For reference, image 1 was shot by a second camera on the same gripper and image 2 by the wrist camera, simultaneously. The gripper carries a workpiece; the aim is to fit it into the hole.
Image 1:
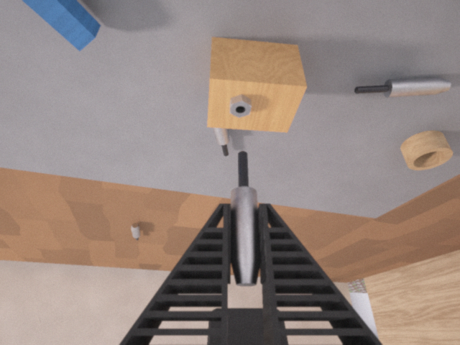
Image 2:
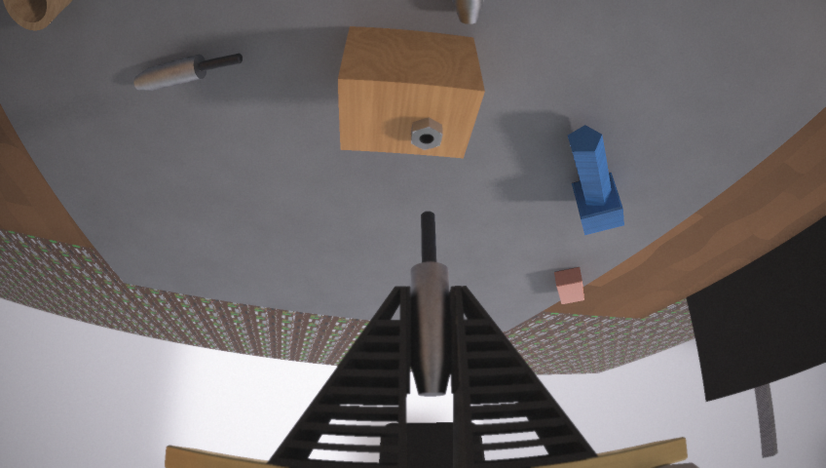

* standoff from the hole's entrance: 0.0268 m
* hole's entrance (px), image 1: (240, 109)
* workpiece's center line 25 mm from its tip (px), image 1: (244, 210)
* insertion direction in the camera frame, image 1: [0.00, -0.85, 0.53]

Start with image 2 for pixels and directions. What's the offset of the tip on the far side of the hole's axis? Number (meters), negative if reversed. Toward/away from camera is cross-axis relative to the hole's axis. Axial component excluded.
0.0025

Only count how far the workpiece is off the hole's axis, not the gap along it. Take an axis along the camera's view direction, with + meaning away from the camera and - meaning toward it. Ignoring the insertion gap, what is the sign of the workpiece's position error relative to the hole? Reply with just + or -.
+
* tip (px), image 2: (427, 213)
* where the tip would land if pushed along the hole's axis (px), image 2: (426, 144)
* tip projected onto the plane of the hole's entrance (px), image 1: (240, 105)
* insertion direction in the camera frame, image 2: [0.00, -0.88, 0.48]

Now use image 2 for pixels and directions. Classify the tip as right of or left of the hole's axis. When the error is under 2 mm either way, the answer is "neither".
neither

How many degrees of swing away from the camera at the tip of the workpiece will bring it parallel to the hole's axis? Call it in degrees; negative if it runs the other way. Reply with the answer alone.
-2
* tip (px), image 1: (242, 152)
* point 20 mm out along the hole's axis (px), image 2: (428, 189)
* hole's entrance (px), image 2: (426, 138)
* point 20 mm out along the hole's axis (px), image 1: (241, 143)

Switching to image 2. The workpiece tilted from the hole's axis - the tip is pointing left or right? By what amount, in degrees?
0 deg

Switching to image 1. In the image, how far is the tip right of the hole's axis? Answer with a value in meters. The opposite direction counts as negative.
0.0003
